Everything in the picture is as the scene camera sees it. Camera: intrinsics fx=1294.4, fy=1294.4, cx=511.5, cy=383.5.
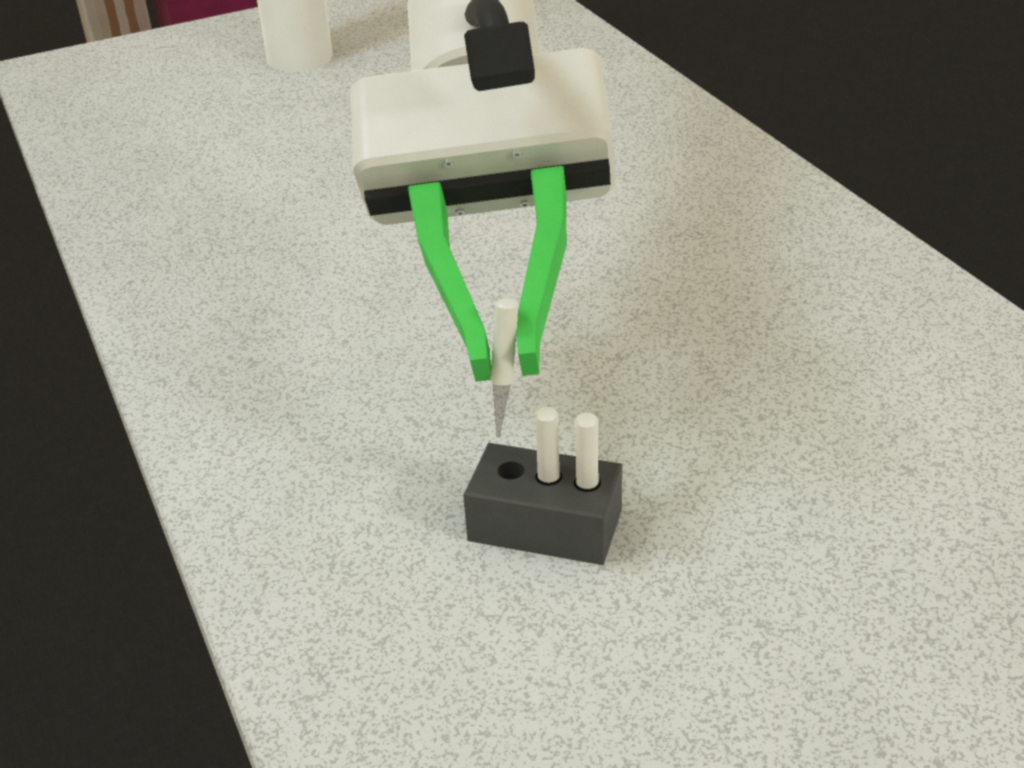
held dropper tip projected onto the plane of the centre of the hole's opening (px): [500, 474]
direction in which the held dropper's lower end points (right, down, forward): [-0.06, 0.91, 0.41]
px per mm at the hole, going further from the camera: 1.3
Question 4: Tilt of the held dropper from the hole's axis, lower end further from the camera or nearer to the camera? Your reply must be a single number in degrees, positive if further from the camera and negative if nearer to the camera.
-13
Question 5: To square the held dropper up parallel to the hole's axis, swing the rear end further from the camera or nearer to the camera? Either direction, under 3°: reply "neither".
nearer
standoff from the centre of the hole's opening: 24.3 mm
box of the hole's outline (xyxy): [497, 461, 524, 479]
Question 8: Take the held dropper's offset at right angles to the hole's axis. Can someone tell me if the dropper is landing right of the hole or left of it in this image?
It's landing left of it.
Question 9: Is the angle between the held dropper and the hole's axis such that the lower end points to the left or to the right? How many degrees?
left, 7°
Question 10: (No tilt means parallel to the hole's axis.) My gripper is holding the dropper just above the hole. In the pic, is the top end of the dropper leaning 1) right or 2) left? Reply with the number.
1
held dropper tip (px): [498, 436]
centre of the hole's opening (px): [510, 470]
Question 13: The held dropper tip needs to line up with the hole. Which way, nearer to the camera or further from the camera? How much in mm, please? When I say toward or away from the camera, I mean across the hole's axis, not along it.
further, 2.5 mm
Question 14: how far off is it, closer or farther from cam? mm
closer, 2.5 mm
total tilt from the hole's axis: 15°
